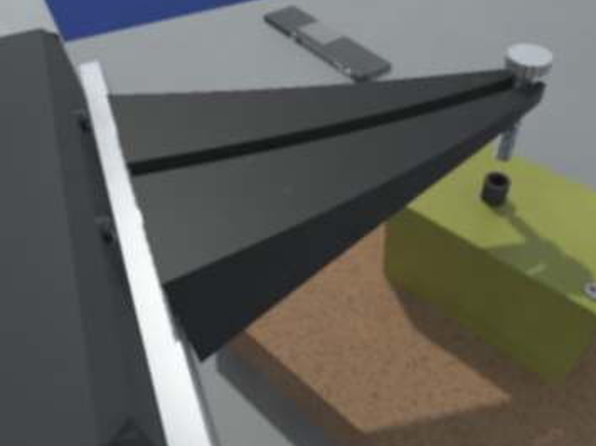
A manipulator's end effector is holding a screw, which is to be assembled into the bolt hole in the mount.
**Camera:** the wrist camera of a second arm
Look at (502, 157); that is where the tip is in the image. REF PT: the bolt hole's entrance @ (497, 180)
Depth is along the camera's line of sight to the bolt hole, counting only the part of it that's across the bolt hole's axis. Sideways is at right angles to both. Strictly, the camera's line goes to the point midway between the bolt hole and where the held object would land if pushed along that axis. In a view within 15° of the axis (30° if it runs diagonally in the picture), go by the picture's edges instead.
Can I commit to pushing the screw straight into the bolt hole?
Yes. It's lined up and straight, so push it straight in.
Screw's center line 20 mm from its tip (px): (516, 105)
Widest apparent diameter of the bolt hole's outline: 19 px
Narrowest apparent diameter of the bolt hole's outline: 12 px
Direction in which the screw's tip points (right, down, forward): [0.02, 0.72, 0.69]
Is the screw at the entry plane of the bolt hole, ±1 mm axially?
No
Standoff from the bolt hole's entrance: 10 mm
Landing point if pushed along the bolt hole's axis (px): (496, 179)
